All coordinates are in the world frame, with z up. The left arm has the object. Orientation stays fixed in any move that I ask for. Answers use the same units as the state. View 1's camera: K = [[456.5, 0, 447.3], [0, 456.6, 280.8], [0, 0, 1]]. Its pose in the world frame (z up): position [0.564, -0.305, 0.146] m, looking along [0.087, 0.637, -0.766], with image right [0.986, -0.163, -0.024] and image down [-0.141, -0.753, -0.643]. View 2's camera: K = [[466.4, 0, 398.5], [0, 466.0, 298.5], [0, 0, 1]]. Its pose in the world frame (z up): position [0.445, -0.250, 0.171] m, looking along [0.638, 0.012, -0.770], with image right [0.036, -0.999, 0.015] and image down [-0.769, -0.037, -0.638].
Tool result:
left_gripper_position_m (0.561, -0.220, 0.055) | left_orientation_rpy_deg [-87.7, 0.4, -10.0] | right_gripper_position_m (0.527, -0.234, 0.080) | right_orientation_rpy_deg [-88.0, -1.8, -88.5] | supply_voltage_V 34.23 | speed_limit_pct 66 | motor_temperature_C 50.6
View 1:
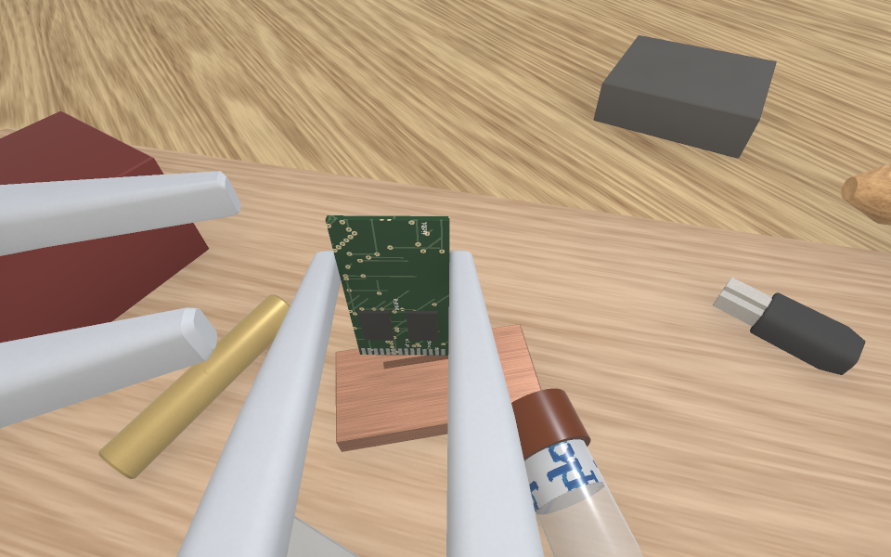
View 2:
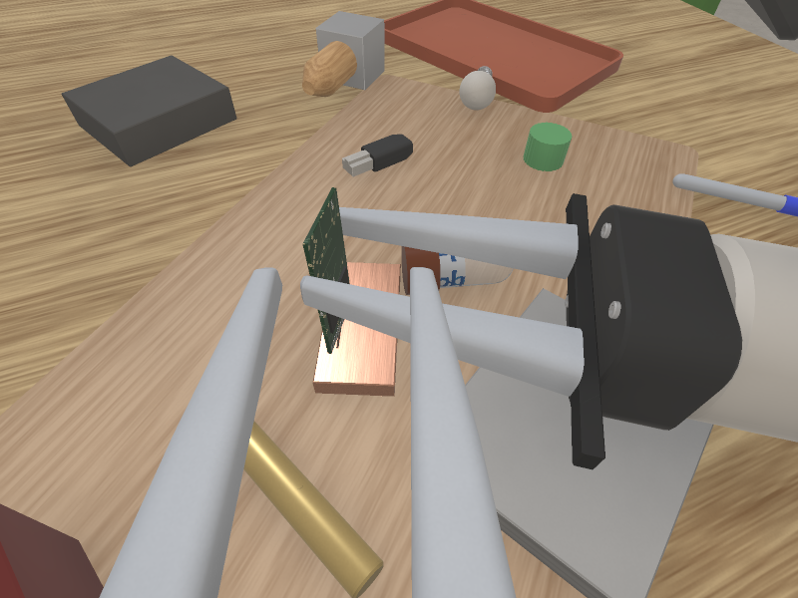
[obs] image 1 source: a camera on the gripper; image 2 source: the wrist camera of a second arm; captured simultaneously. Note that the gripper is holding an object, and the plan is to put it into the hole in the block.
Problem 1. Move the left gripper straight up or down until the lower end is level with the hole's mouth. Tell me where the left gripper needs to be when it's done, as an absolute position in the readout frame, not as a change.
(0.561, -0.220, 0.049)
